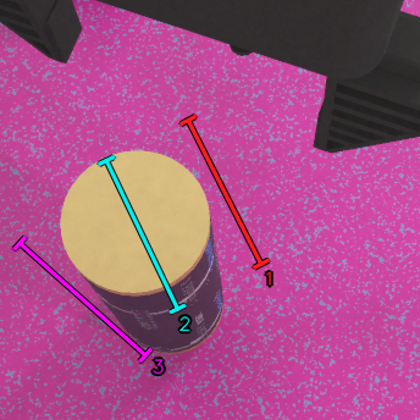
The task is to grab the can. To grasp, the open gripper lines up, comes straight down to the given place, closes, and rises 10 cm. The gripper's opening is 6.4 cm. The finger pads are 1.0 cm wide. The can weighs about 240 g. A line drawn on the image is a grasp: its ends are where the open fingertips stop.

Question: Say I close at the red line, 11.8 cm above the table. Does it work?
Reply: No.
